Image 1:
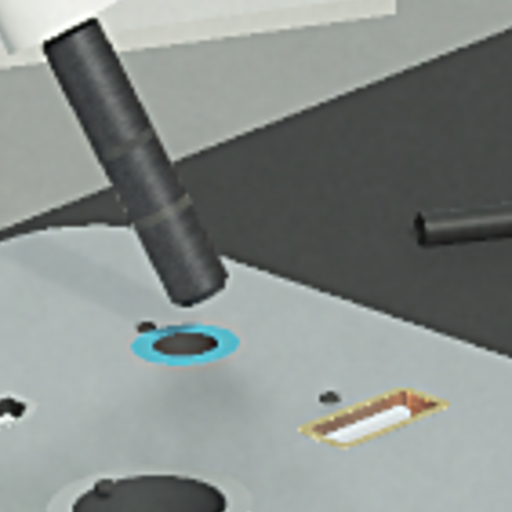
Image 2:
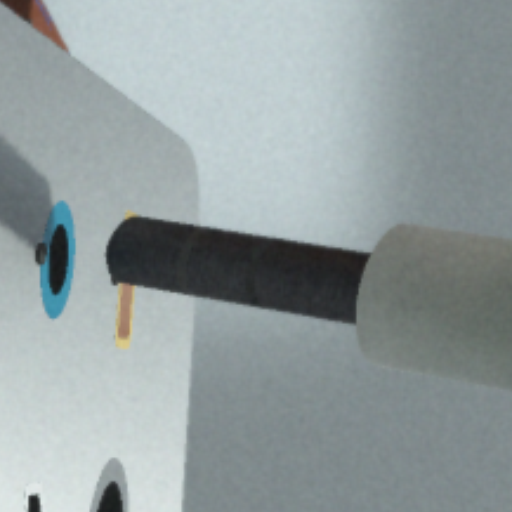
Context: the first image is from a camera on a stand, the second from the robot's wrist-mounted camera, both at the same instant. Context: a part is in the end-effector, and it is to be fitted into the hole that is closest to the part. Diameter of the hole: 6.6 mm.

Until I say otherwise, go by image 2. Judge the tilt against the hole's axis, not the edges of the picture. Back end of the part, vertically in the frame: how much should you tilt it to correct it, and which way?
9.0°, up
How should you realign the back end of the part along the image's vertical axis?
Tilt it up
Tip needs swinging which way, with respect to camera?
Toward the camera.
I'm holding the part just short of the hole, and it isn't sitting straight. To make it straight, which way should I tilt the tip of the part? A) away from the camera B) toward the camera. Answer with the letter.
B
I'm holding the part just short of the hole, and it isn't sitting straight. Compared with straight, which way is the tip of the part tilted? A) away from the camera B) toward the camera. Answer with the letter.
A
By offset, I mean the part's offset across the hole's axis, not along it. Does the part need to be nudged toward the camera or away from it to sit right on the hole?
Toward it
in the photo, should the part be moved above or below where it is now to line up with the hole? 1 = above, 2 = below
2
